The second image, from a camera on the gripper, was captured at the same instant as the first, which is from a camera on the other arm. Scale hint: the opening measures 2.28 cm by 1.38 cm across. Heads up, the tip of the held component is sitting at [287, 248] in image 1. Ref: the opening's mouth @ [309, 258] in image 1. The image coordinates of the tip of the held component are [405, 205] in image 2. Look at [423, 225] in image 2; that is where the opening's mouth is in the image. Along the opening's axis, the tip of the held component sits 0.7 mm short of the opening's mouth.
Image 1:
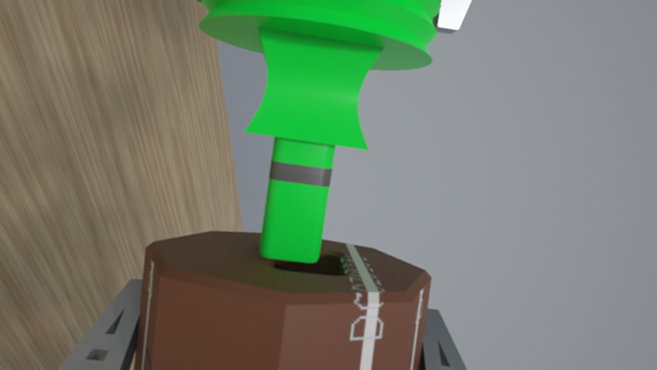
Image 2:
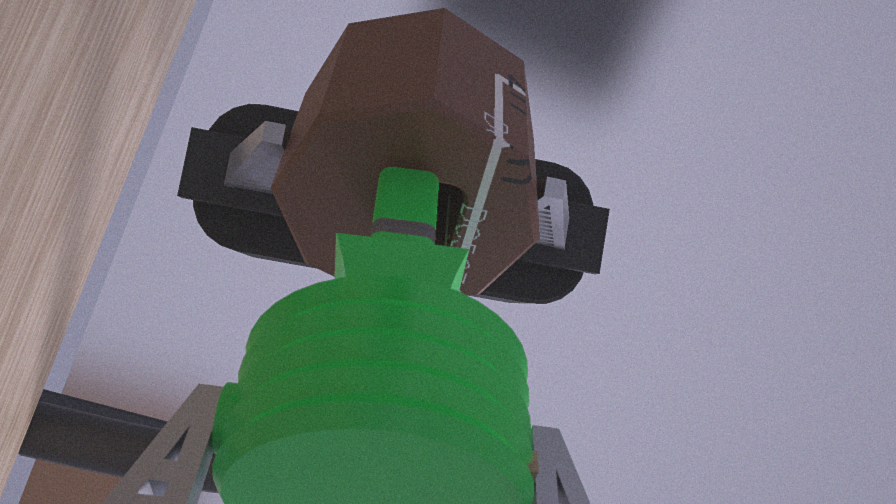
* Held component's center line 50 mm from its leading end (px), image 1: [321, 5]

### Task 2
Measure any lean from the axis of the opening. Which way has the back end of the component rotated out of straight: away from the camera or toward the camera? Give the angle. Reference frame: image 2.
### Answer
Away from the camera, 2°

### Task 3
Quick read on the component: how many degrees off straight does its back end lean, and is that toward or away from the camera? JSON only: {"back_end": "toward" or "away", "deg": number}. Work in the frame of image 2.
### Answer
{"back_end": "away", "deg": 2}

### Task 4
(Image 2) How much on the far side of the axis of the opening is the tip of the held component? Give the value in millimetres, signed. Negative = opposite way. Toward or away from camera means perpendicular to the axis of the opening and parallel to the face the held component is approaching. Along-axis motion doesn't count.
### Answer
-5

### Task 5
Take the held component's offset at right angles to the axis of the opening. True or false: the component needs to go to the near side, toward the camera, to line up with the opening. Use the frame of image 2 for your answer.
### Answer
False
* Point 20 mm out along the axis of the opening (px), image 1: [321, 159]

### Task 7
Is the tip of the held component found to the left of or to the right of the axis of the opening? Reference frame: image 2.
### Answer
Left
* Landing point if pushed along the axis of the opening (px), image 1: [287, 251]

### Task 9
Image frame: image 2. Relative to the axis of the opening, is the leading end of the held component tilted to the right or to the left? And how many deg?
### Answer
Left, 1°

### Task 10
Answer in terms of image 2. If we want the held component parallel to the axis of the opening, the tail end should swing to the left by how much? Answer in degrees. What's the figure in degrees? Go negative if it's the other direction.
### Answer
1

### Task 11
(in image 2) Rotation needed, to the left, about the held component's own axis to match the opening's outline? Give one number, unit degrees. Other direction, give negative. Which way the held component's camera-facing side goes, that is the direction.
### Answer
-3

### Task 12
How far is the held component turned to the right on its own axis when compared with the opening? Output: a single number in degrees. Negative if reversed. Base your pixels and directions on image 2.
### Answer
-3
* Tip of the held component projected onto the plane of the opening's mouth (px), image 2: [405, 203]
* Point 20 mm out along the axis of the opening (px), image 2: [415, 294]
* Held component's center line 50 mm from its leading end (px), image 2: [382, 421]

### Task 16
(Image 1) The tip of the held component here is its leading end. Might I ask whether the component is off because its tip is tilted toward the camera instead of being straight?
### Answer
No
